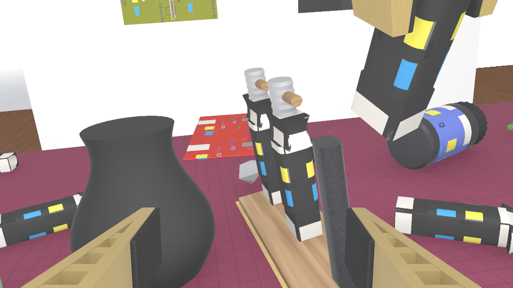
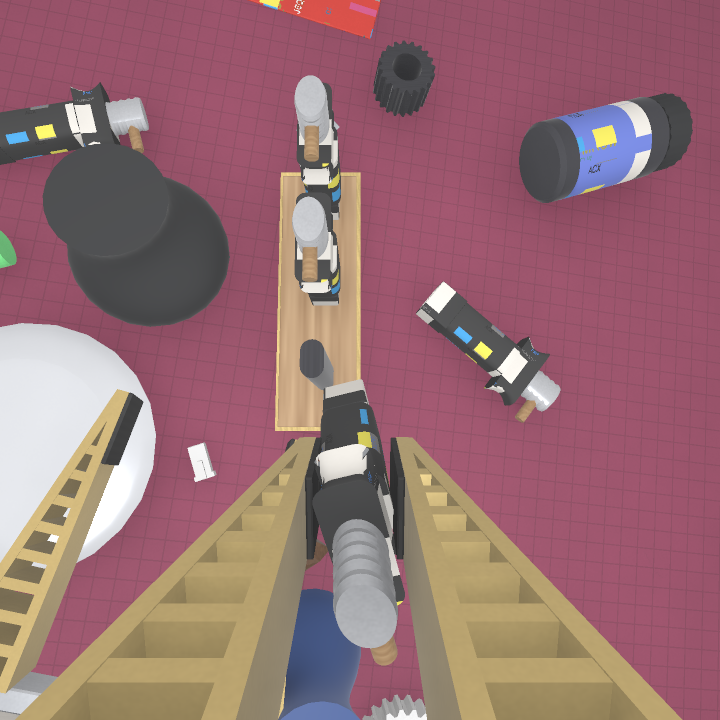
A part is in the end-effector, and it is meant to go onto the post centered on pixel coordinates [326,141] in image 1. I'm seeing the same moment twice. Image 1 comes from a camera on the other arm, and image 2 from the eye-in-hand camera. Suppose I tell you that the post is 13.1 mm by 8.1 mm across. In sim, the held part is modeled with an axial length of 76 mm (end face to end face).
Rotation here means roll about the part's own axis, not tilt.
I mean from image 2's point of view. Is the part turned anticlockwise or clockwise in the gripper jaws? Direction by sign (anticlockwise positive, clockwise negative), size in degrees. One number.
14
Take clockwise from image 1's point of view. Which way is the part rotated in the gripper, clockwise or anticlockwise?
Anticlockwise
